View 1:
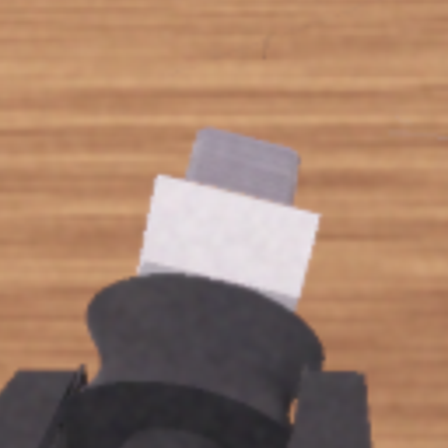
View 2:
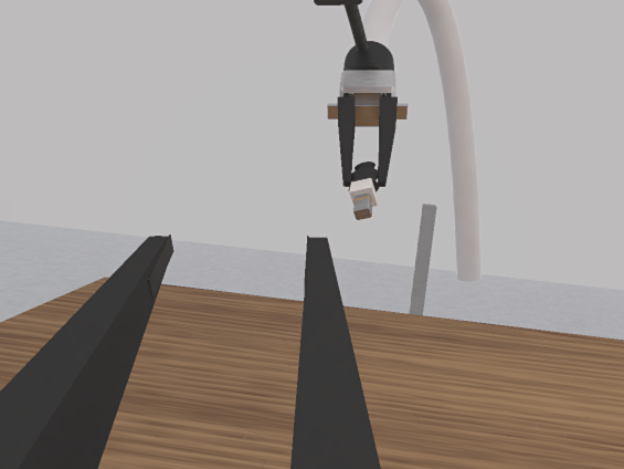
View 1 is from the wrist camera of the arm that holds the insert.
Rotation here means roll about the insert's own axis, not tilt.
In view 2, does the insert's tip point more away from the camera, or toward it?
toward
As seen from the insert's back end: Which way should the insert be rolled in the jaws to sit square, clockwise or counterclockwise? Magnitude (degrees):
16° counterclockwise
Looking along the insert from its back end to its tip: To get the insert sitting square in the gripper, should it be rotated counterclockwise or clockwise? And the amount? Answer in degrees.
16° counterclockwise
